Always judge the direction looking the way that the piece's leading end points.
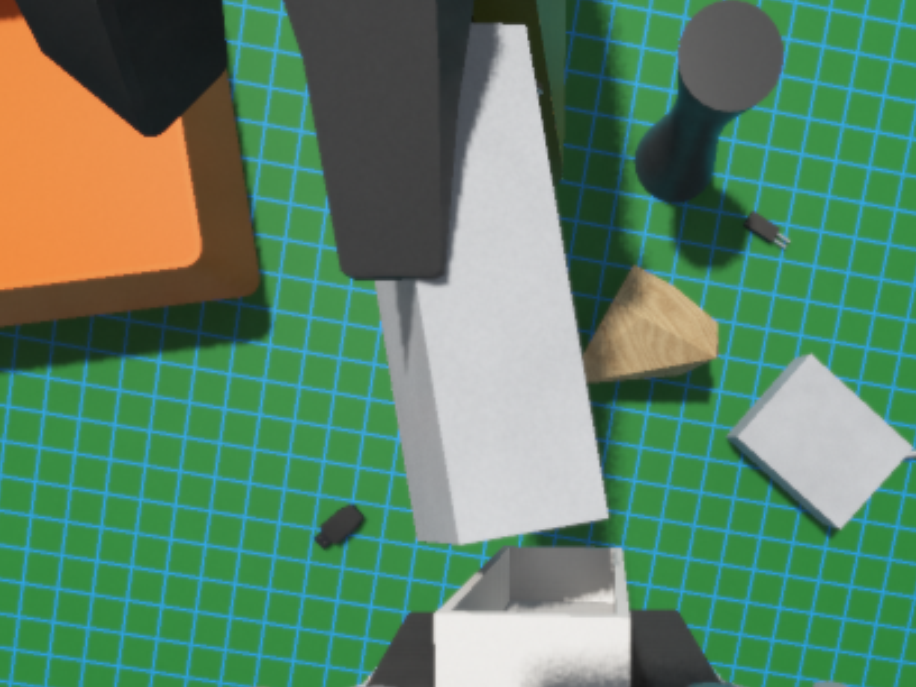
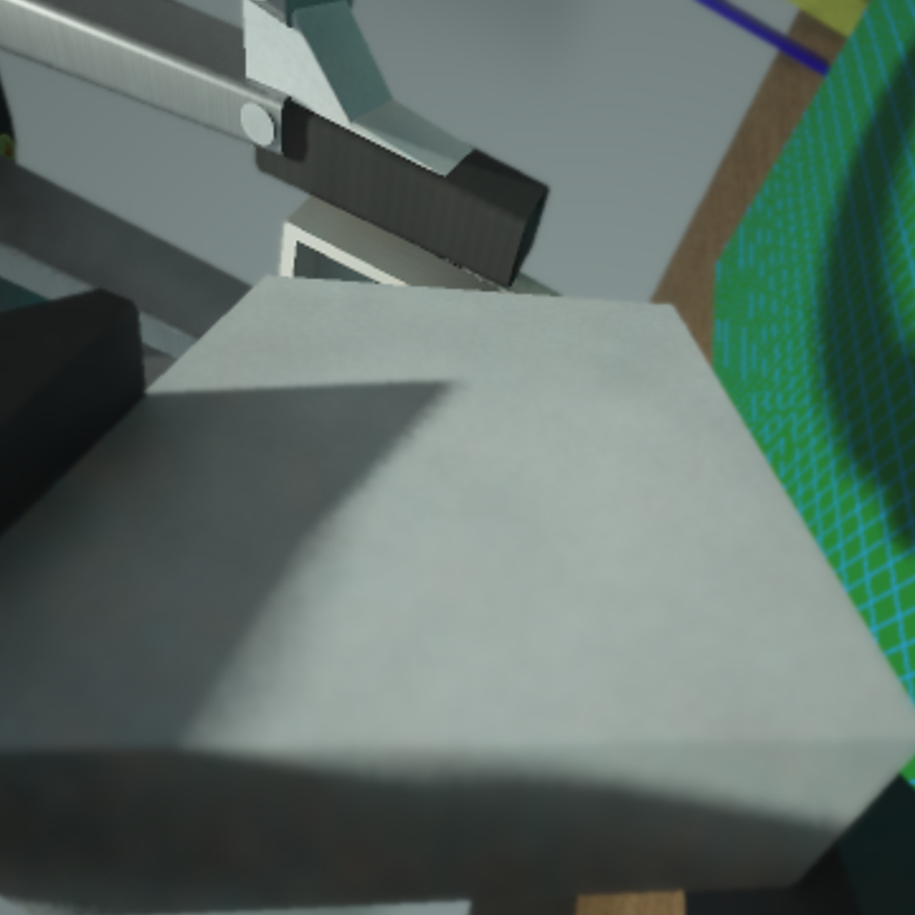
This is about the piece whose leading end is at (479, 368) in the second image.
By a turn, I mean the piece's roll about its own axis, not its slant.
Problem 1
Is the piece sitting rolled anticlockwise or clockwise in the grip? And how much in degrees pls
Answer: 22 degrees anticlockwise
